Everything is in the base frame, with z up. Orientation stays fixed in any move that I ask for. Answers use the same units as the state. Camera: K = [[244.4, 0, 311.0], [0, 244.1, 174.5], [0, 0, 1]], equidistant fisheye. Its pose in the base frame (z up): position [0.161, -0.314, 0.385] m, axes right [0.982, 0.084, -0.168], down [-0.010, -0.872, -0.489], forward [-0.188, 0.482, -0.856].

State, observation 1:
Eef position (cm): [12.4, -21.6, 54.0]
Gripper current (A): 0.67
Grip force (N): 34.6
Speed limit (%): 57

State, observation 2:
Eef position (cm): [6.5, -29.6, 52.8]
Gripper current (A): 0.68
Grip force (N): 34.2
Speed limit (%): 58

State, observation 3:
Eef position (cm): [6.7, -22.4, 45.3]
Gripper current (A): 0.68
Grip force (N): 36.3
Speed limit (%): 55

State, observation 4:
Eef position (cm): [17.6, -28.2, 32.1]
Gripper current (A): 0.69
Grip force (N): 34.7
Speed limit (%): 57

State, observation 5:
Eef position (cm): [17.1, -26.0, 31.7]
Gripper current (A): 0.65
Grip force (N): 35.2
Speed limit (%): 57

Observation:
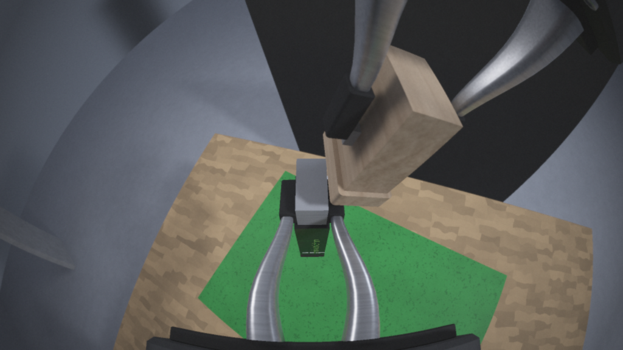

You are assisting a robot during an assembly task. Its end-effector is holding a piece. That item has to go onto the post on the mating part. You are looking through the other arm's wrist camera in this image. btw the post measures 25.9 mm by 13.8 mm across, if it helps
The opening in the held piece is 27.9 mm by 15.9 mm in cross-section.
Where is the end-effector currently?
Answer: [17.1, -26.0, 31.7]
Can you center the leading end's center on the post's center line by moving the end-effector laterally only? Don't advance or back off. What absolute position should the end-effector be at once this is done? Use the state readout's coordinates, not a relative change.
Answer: [15.5, -26.4, 32.0]
